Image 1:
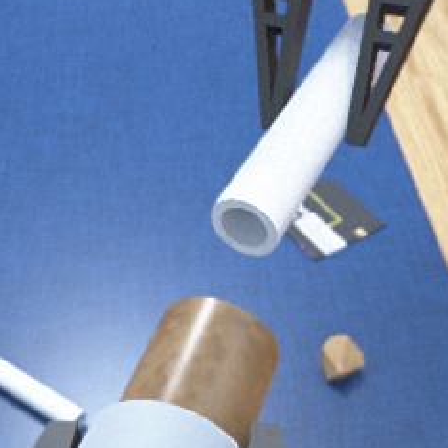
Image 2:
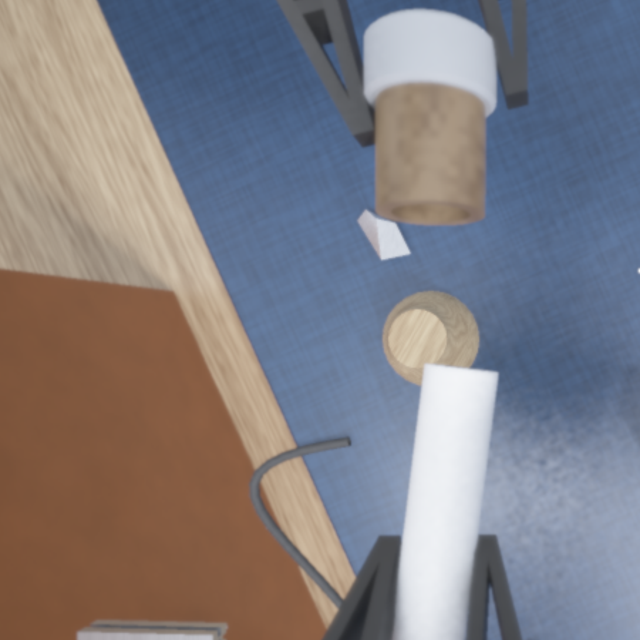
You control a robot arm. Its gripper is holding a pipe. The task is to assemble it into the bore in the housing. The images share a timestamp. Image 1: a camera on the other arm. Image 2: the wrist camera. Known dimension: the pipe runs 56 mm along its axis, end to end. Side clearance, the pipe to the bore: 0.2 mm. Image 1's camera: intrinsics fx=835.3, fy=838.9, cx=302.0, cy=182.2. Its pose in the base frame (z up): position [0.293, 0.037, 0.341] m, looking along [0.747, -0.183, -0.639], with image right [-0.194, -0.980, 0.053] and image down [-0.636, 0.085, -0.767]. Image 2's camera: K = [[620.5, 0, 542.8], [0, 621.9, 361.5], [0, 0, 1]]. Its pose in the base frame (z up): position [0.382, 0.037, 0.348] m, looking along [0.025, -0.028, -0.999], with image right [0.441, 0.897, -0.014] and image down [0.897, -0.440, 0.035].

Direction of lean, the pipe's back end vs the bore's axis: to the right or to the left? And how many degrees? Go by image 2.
left, 7°

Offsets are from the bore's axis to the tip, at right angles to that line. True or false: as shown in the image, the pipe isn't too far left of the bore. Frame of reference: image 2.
True

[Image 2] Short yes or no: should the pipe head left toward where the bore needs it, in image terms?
Yes
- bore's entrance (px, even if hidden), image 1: (219, 340)
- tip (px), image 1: (244, 227)
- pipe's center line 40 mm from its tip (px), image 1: (340, 82)
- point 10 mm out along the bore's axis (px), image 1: (245, 281)
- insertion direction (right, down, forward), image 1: [-0.26, 0.63, -0.73]
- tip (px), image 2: (461, 368)
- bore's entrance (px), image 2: (431, 213)
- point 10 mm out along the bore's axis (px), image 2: (431, 284)
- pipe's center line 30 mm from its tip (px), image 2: (436, 573)
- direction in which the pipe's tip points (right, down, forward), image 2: [0.13, -0.99, 0.00]
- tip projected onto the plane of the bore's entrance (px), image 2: (461, 217)
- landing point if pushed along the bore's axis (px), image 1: (189, 345)
